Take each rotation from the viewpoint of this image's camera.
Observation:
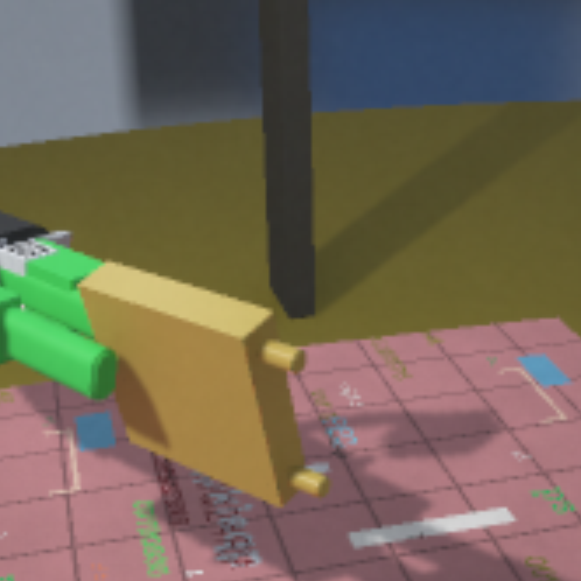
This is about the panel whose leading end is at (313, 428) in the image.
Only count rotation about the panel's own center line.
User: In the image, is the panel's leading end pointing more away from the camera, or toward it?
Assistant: Toward
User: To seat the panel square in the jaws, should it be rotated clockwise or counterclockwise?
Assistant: Clockwise
